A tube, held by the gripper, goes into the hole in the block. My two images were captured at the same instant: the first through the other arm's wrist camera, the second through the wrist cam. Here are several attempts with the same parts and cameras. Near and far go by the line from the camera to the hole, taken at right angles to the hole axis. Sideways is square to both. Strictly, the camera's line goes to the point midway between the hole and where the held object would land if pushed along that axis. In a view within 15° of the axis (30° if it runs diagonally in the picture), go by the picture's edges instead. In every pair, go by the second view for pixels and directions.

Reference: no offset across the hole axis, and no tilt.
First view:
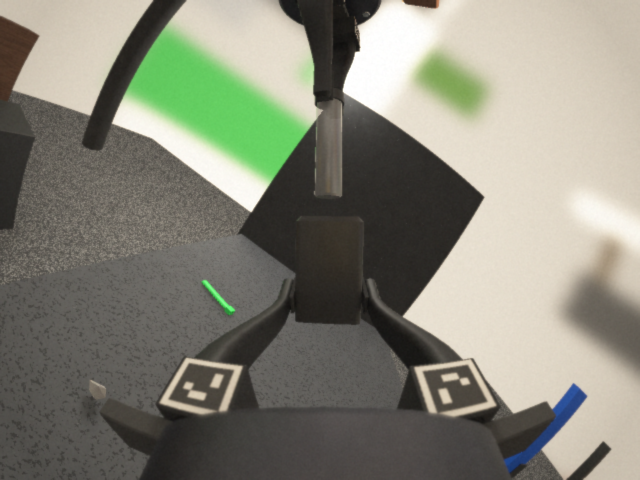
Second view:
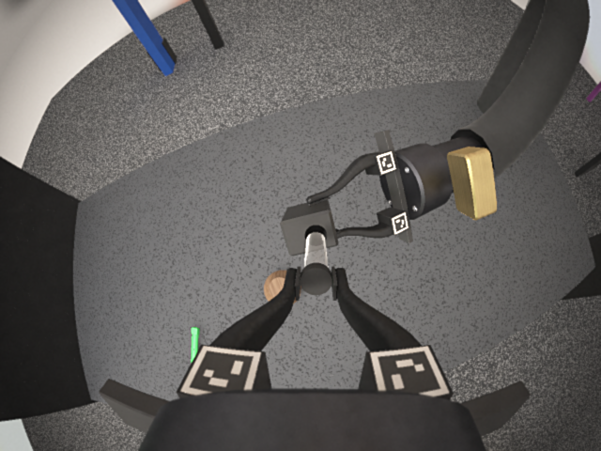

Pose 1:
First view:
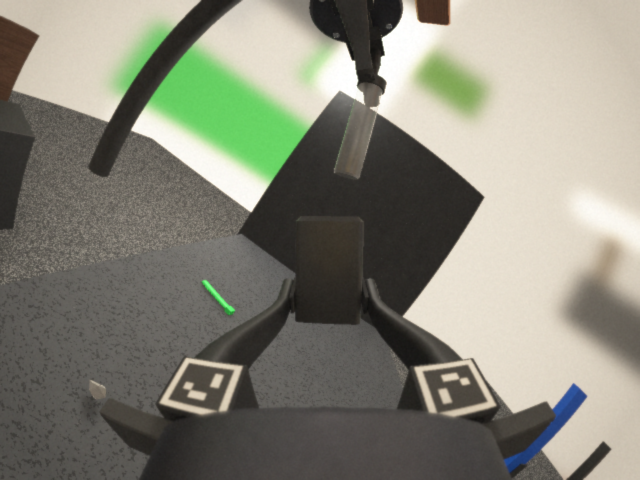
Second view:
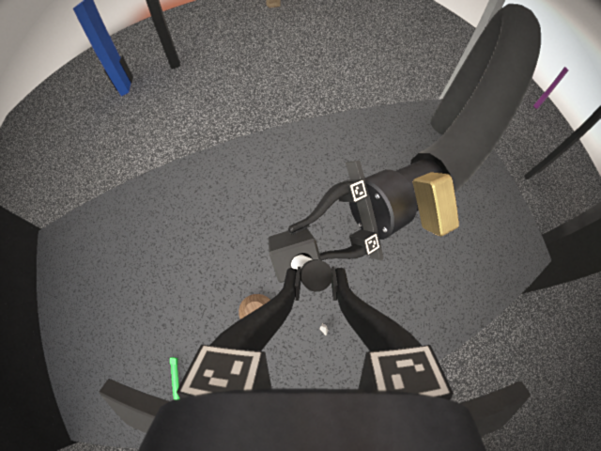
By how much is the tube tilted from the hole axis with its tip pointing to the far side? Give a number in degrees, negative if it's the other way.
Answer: 15
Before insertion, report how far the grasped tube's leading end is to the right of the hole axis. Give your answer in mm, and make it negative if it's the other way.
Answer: -2
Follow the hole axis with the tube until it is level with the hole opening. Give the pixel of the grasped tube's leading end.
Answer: (296, 254)

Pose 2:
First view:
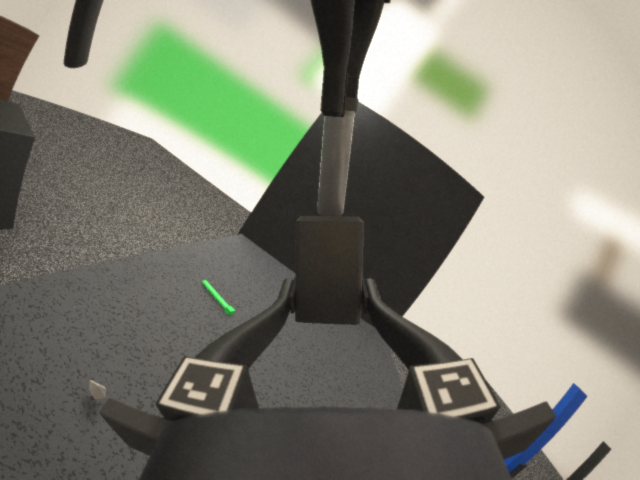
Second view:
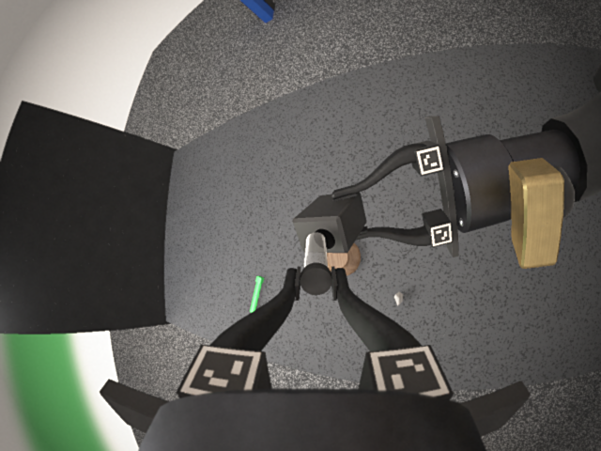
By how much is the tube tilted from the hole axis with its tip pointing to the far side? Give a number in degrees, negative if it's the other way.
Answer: 27
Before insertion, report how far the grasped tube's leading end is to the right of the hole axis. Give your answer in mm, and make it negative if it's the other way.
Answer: -4
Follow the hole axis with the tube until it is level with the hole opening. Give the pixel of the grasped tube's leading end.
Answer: (317, 238)

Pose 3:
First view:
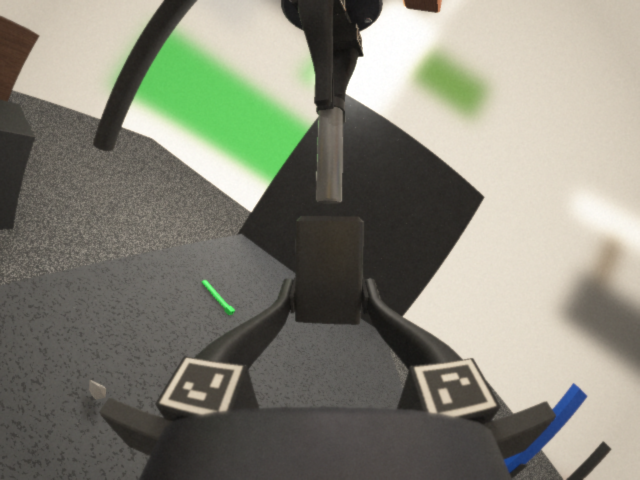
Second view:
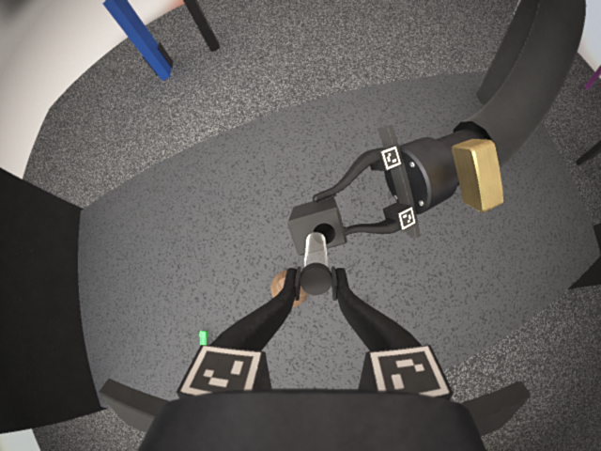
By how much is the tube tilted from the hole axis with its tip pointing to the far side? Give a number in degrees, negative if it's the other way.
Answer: 0
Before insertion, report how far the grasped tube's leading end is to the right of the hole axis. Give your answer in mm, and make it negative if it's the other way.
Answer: -6
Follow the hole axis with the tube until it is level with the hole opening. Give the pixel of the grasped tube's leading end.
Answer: (315, 236)

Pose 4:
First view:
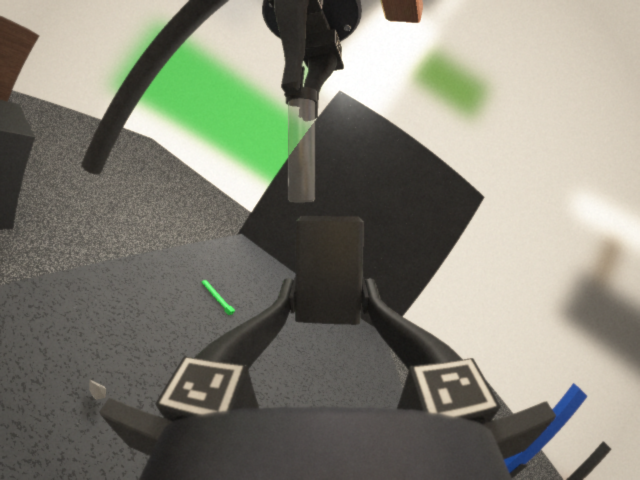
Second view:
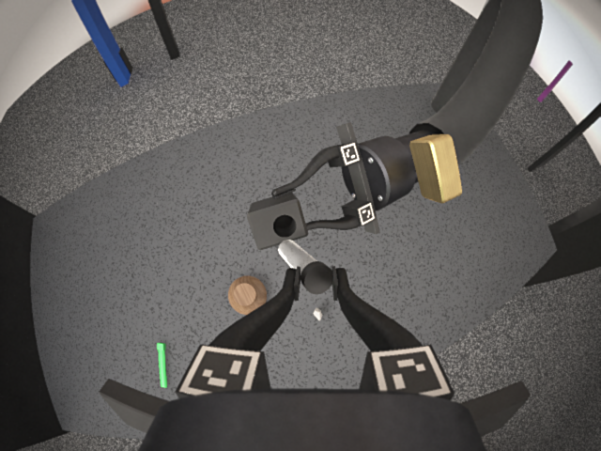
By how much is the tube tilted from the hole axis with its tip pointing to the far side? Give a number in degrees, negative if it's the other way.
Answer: 0
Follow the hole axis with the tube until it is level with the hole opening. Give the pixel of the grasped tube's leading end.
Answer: (286, 244)

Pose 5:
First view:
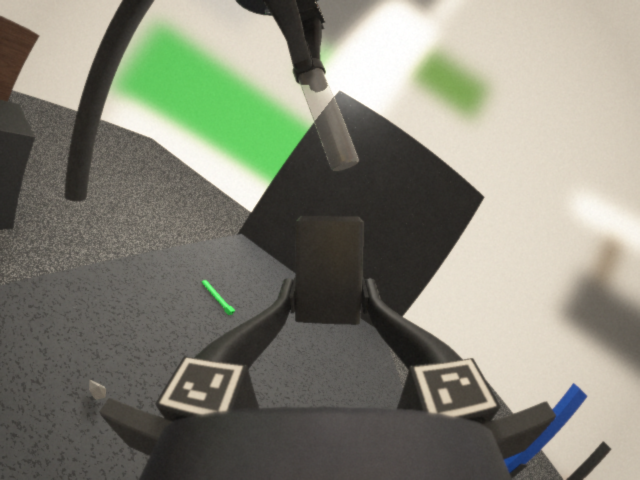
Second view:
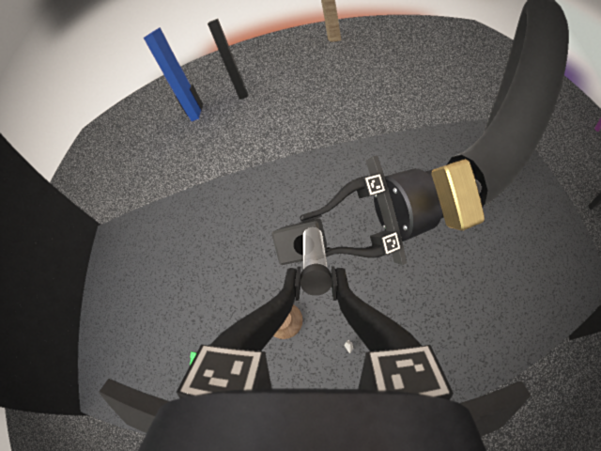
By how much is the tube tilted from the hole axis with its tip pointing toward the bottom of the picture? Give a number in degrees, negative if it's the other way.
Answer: -18
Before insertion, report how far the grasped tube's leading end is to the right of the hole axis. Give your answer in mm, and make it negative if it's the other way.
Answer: 8
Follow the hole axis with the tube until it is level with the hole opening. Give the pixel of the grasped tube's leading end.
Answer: (315, 231)
